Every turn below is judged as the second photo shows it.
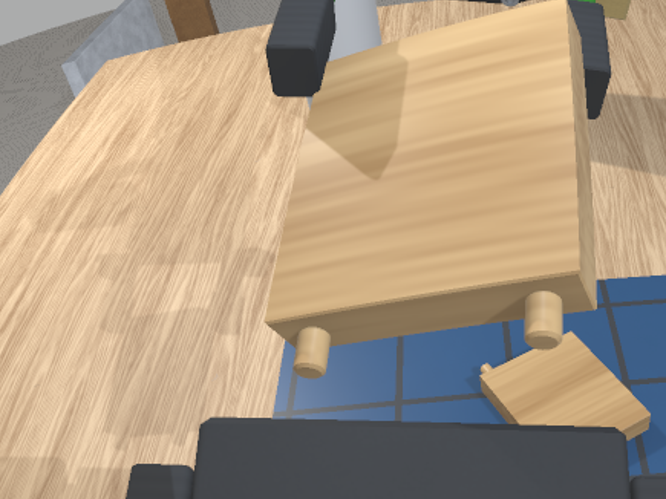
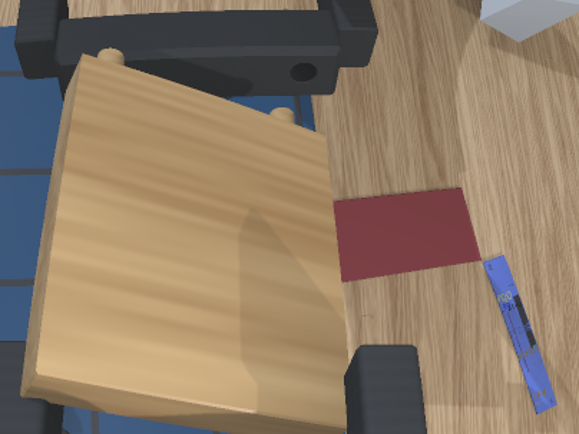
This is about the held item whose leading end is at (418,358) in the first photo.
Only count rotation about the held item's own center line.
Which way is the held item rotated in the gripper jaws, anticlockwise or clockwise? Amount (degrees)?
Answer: 25.3 degrees clockwise
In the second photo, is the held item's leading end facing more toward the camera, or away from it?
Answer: away
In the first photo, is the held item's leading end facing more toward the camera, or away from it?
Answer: toward
